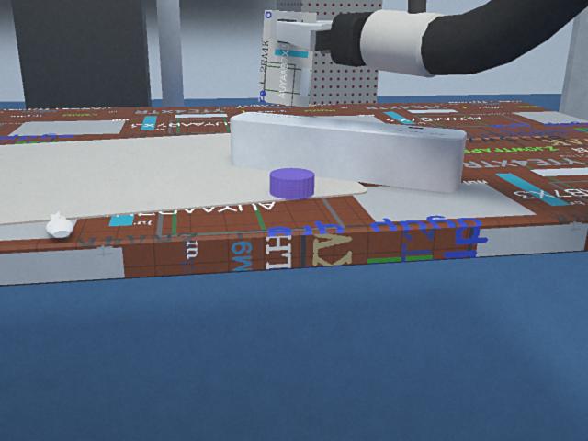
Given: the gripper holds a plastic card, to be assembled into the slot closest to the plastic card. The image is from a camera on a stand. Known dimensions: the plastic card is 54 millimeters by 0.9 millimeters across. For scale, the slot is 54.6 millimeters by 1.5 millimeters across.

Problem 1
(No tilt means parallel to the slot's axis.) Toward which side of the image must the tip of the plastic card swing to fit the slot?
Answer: Right
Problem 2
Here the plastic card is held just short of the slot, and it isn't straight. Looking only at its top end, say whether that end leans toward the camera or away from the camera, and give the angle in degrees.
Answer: Away from the camera, 4°
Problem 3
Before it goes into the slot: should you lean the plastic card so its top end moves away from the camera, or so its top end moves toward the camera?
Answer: toward
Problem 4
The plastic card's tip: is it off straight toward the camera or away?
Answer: Toward, by 4°.
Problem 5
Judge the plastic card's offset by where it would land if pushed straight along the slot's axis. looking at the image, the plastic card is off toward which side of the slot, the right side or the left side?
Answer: the right side
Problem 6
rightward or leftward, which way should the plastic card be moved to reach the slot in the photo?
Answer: leftward
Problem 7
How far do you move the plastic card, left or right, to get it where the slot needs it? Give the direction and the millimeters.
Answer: 6 mm left
